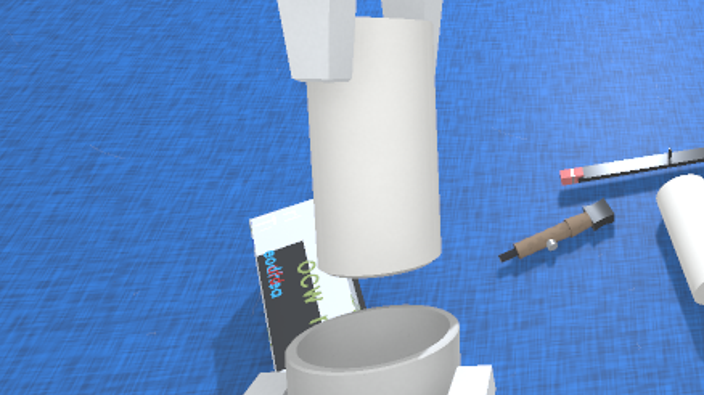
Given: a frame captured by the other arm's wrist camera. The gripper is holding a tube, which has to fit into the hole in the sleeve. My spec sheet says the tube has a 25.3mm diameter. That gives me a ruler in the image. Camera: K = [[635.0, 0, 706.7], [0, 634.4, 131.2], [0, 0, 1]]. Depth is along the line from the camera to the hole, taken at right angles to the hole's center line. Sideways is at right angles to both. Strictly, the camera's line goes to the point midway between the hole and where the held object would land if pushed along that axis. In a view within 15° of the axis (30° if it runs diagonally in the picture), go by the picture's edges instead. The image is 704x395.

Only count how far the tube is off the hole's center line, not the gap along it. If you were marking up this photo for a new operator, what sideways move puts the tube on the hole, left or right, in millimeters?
Left, 1.6 mm

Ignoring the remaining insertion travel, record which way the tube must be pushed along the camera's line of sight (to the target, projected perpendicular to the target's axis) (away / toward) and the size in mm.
Toward, 21.2 mm

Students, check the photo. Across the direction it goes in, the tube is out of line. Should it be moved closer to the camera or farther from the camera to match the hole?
Closer
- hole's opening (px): (376, 334)
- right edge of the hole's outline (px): (449, 322)
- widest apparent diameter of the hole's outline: 155 px
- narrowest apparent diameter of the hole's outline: 55 px
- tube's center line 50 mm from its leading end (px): (371, 42)
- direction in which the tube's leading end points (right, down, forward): [-0.01, 0.99, 0.11]
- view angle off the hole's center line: 67 deg
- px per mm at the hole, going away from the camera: 2.0
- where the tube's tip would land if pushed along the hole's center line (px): (383, 296)
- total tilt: 1 deg
